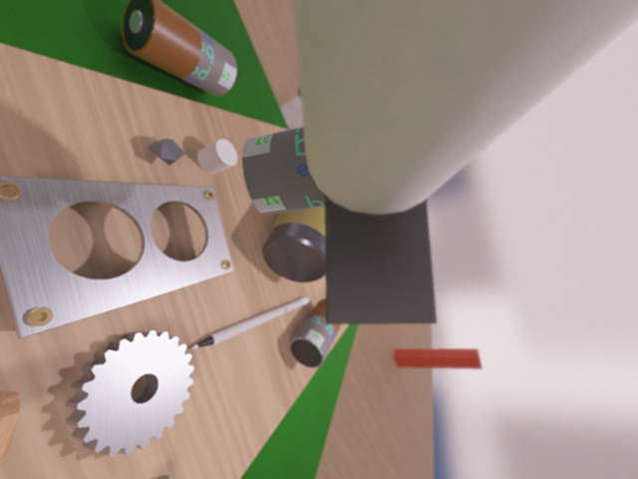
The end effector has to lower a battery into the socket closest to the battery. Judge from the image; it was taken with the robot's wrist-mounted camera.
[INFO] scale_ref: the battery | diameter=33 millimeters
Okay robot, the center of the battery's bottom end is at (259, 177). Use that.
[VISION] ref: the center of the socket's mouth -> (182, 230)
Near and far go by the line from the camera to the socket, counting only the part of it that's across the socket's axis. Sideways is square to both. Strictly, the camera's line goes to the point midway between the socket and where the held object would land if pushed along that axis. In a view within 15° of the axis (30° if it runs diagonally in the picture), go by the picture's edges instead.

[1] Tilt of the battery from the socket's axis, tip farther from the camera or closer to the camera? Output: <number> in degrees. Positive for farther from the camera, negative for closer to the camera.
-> -15

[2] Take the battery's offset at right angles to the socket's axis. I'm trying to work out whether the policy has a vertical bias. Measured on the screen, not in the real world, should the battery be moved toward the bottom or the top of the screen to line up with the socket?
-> Bottom

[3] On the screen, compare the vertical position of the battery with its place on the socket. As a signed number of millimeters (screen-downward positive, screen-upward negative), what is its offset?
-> -11.0 mm

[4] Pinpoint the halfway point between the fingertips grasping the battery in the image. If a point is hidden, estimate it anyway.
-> (345, 167)

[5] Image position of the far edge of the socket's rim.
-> (205, 221)

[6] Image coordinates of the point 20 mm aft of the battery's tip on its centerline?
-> (303, 169)

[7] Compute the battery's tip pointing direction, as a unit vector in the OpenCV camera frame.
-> [-0.97, 0.12, 0.19]

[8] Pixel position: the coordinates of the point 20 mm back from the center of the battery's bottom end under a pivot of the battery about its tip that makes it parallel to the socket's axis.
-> (297, 162)

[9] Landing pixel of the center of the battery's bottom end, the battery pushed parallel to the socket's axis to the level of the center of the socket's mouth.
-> (174, 211)
